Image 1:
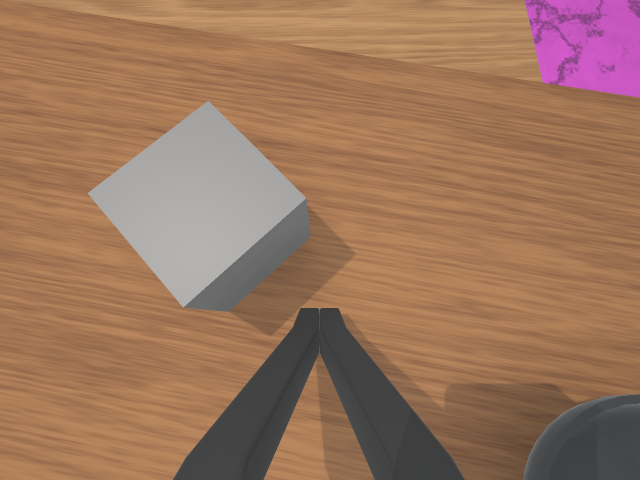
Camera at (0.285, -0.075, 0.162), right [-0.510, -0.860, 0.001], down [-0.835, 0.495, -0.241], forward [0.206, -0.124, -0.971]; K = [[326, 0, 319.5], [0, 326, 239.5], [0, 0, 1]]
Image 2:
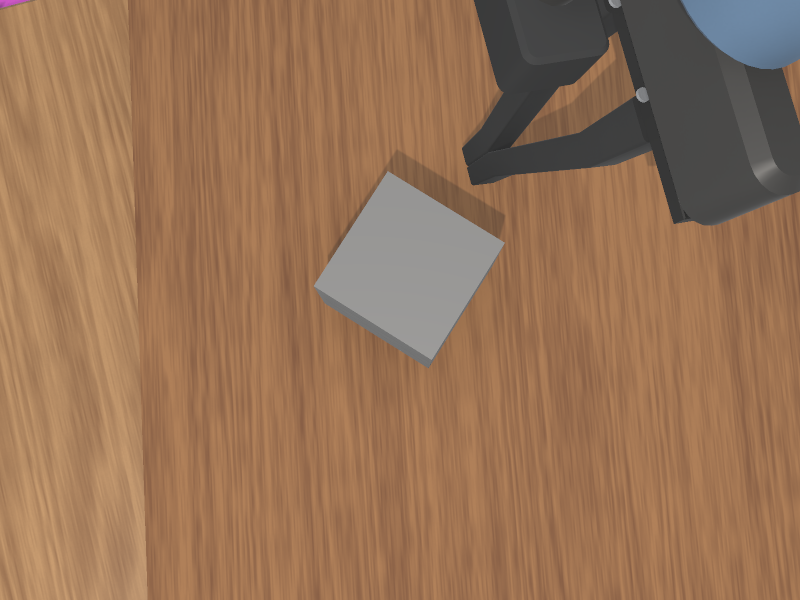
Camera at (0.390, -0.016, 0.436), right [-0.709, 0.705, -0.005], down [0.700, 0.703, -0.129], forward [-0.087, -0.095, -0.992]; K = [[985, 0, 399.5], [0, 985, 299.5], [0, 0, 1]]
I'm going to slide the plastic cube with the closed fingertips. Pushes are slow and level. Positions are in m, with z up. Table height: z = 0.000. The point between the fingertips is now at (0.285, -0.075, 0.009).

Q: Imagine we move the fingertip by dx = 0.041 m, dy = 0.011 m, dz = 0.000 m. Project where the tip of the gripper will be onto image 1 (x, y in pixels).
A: (255, 255)

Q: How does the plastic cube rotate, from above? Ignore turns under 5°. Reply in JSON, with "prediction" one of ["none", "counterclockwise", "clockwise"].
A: {"prediction": "none"}

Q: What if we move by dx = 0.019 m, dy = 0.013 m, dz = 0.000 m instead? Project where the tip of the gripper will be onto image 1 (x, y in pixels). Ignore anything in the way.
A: (274, 299)
